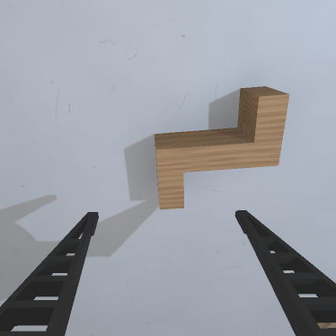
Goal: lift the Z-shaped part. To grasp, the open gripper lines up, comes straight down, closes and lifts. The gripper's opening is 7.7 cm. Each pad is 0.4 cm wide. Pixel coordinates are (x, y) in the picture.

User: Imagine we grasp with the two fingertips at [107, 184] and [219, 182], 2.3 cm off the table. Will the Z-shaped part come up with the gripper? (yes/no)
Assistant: yes
